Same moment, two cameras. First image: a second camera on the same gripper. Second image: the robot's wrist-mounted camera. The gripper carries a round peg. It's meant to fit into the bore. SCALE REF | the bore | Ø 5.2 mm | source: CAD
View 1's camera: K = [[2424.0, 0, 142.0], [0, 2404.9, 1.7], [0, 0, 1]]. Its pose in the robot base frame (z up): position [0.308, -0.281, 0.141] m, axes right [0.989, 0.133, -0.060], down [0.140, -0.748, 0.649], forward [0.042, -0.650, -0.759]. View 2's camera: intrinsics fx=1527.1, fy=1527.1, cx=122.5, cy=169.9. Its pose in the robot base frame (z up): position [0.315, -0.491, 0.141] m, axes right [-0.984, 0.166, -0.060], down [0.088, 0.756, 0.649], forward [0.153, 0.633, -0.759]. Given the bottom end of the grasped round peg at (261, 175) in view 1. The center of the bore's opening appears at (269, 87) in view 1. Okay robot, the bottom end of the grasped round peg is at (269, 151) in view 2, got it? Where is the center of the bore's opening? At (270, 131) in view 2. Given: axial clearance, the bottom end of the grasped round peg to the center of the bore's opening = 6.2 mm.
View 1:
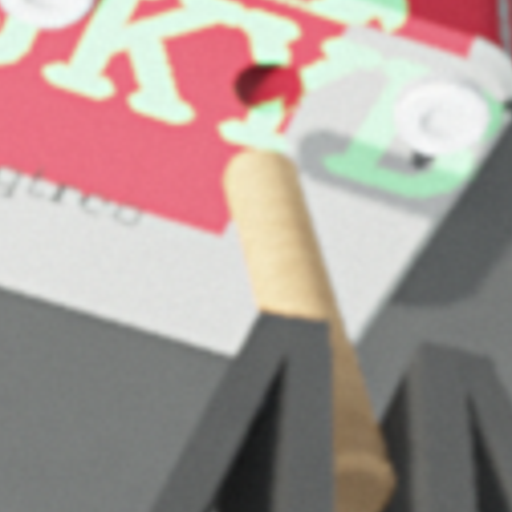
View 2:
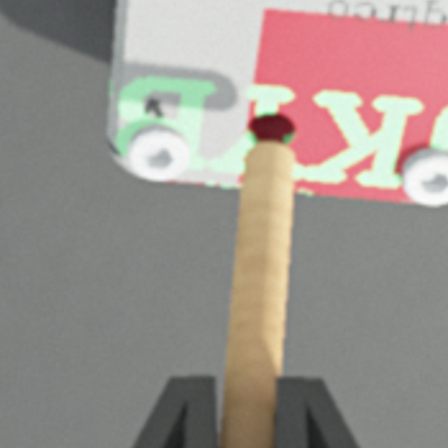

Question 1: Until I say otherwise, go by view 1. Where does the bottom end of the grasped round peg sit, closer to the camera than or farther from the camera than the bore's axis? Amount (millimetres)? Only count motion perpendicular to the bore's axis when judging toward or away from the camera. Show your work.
View 1: tip at (261, 175), bore at (269, 87)
View 2: tip at (269, 151), bore at (270, 131)
Let g be the gap along the axis, d the offset away from view 1's camera, and s the offset to the right in view 1
s ≈ -0.4 mm
In view 1 it looks 5.9 mm out along the axis: 0.68 g + 0.74 d = 5.9
In view 2 it looks 2.0 mm out along the axis: 0.63 g - 0.76 d + 0.18 s = 2.0
Solving: g = 6.1 mm, d = 2.3 mm
Final answer: 2.3 mm farther

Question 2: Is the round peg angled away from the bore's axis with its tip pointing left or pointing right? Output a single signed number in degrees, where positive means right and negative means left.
-9

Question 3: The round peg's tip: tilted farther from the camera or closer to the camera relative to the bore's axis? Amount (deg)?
16° farther
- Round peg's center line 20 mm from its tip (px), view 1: (306, 335)
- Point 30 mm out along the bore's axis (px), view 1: (259, 427)
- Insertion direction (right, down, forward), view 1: [0.06, -0.65, 0.76]
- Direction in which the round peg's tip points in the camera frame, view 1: [-0.09, -0.42, 0.90]
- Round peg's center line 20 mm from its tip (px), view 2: (255, 334)
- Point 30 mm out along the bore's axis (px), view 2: (275, 345)
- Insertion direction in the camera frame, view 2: [0.06, -0.65, 0.76]
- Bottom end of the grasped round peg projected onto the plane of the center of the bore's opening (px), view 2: (269, 112)
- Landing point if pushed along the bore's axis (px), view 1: (263, 112)

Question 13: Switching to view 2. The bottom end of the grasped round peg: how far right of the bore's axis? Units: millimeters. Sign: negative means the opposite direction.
-0.2

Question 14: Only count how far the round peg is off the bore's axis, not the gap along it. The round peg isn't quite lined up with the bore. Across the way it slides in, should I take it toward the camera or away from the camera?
away

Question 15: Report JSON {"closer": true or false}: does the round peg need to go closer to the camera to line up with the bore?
{"closer": false}
